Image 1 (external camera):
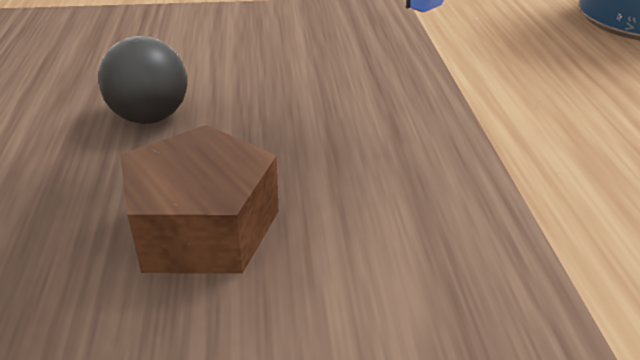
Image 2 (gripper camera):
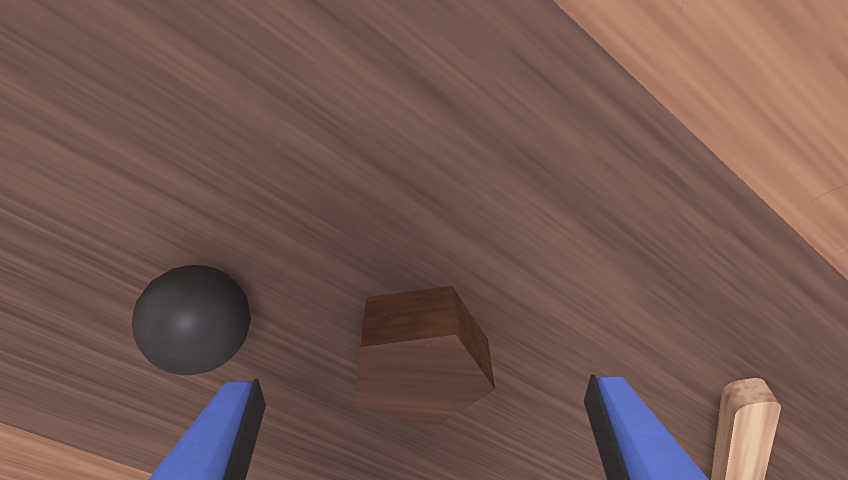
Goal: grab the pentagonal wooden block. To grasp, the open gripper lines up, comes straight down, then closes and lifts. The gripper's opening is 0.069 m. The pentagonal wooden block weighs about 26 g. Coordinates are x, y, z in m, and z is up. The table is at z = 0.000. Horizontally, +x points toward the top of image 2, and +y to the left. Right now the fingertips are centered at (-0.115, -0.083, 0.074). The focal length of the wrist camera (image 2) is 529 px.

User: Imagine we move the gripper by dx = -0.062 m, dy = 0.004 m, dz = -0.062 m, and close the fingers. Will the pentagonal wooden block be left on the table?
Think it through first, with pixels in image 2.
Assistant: Open fingertips: (319, 361) and (503, 359)
Their height above the table: 0.012 m
Way in: clear.
The fingers overlap it by 0.012 m from their tips.
Width at the pads: 0.049 m
Once gripped, the pads press on it about 5° from head-on.
Weight: about 26 g
Center of mass: (419, 357), 0.002 m horizontally from the middle of where it's gripped
The pads can hold that.
Answer: No.

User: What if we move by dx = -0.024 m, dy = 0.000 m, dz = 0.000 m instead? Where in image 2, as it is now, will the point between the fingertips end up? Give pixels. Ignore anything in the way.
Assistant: (424, 454)

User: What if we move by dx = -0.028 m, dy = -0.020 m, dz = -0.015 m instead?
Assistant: (498, 408)

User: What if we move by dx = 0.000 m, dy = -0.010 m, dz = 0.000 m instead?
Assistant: (469, 389)
